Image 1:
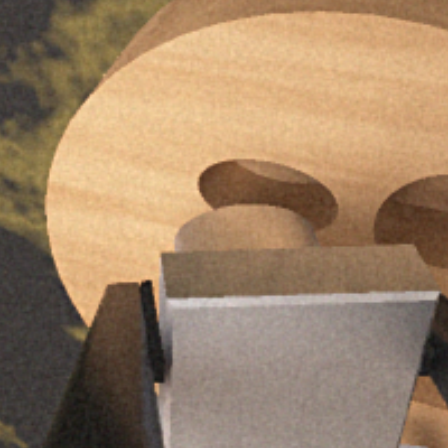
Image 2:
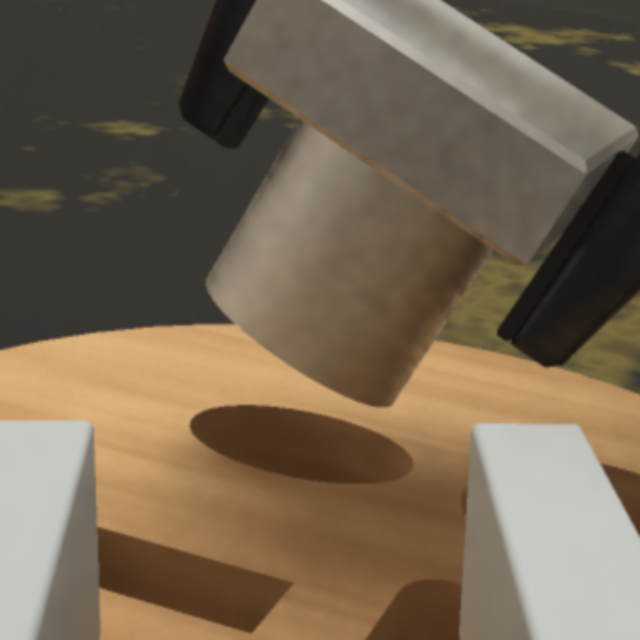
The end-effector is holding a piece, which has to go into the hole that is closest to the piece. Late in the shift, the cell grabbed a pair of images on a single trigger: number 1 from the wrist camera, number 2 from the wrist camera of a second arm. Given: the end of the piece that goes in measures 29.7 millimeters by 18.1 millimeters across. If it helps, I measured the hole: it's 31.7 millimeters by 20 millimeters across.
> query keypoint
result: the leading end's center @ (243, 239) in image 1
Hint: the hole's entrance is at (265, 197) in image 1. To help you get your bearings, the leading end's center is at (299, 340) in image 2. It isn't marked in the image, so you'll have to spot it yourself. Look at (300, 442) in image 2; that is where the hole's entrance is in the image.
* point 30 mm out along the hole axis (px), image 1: (230, 288)
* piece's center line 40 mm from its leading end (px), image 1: (285, 377)
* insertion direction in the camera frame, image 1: [0.40, -0.60, 0.69]
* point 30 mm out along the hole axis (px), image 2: (319, 231)
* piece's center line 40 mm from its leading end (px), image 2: (458, 80)
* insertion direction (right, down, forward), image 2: [-0.09, 0.93, 0.35]
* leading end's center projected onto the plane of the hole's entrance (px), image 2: (290, 442)
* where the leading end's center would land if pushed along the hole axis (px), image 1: (260, 198)
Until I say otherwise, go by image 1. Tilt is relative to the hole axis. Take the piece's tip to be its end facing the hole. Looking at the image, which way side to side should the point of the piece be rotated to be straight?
Right
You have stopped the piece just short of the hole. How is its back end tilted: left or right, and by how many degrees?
Right, 22°
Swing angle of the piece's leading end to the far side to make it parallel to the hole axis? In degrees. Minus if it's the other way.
-12
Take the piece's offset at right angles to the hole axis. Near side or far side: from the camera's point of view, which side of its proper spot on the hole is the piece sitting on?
Far side
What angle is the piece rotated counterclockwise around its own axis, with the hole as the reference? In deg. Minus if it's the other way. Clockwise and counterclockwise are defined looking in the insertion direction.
0
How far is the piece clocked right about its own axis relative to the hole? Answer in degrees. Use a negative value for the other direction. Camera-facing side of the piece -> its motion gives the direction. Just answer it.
0
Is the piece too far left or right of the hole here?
left
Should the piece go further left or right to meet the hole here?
right
